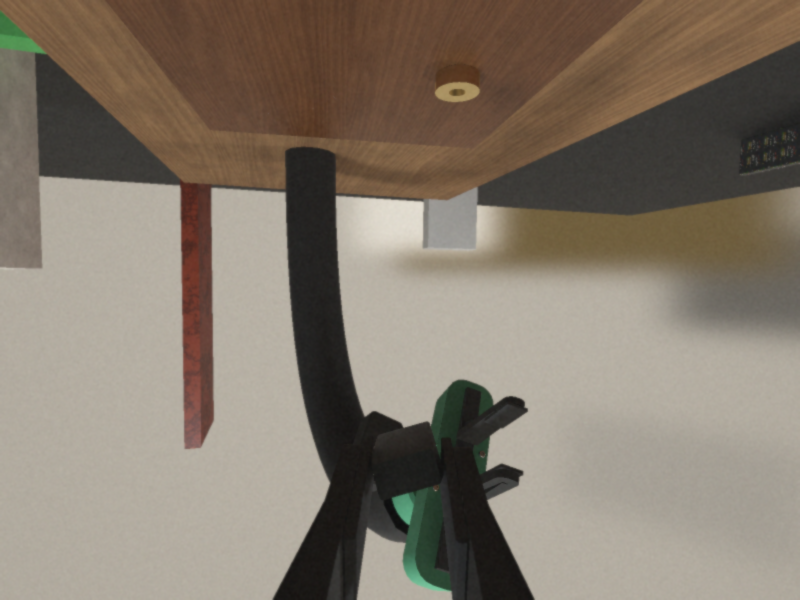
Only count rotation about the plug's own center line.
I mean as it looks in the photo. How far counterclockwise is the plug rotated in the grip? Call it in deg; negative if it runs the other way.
17

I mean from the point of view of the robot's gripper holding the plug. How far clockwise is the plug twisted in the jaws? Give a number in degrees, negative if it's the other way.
-17

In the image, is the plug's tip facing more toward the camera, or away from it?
Away
